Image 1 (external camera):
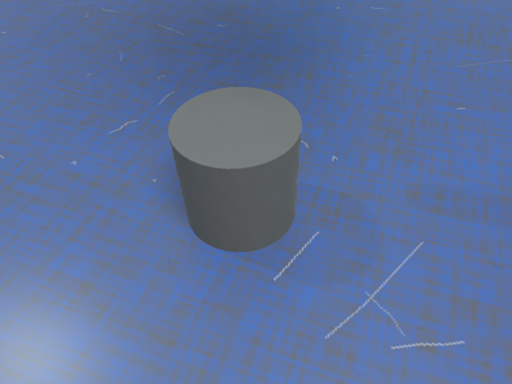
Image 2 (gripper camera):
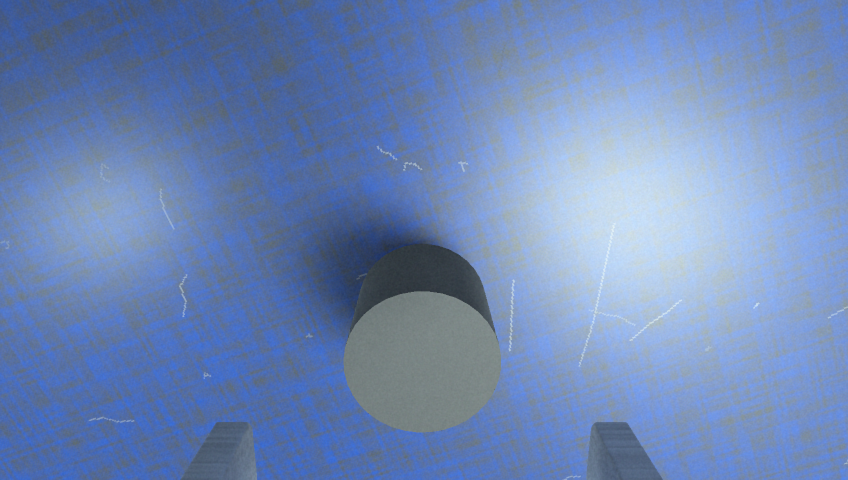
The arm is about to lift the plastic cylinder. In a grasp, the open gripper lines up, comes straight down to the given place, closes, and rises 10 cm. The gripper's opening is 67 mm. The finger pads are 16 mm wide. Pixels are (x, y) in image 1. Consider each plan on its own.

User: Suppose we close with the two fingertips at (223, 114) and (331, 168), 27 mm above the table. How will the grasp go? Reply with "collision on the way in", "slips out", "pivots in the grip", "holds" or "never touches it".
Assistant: slips out

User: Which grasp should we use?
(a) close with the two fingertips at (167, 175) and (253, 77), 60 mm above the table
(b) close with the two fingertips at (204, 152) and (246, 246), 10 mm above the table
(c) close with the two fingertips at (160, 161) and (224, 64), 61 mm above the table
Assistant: (b)

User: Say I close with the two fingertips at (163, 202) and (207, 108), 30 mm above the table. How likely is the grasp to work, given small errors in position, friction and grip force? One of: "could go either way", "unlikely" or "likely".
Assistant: unlikely

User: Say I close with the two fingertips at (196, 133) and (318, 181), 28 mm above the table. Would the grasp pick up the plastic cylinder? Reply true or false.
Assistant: true

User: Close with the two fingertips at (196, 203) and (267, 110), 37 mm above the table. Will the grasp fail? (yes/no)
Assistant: no

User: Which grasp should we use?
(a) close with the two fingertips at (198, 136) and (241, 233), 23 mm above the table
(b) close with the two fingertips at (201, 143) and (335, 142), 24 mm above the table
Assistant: (a)

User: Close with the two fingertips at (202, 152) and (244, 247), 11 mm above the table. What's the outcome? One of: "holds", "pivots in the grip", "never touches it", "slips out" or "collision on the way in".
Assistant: holds

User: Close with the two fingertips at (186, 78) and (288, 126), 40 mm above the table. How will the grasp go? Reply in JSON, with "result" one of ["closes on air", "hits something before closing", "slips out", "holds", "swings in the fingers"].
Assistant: {"result": "hits something before closing"}

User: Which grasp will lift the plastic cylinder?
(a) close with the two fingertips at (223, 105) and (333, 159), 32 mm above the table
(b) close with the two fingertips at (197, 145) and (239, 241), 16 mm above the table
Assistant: (b)
